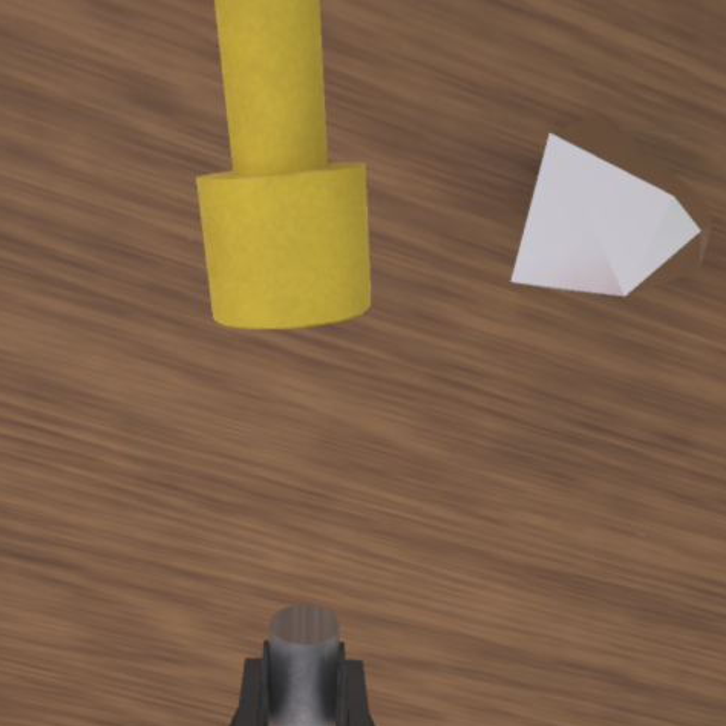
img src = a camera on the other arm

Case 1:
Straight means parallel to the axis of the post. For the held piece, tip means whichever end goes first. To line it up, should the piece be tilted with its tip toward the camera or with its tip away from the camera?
Tilt it 2° with its tip away from the camera.
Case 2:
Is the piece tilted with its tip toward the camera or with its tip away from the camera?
It's tilted 2° with its tip toward the camera.
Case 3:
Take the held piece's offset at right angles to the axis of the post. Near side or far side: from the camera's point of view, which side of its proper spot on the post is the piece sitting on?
Near side
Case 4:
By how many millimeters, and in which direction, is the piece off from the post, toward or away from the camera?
7.3 mm toward the camera
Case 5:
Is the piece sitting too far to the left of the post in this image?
Yes
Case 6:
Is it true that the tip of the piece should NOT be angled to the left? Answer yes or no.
no
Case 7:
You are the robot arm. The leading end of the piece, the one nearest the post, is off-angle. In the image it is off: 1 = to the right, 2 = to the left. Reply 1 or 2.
1
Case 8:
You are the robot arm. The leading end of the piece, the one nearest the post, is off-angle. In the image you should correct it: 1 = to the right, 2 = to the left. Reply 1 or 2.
2
